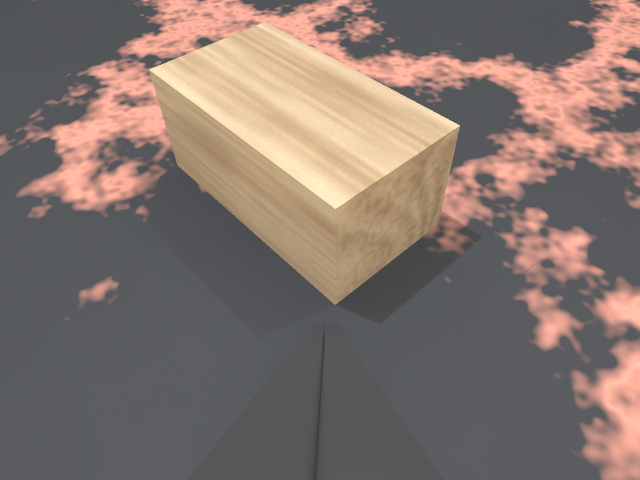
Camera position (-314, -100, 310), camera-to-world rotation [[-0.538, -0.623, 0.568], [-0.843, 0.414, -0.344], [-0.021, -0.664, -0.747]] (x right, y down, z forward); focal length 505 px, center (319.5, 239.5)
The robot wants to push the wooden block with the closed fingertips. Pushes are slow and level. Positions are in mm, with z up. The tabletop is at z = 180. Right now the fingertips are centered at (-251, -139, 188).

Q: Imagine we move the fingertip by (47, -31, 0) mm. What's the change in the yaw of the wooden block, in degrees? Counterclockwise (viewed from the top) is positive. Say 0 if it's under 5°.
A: 28

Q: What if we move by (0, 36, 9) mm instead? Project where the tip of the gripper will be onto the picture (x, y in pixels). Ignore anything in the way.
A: (200, 385)

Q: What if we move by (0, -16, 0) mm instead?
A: (370, 307)

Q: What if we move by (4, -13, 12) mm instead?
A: (356, 276)
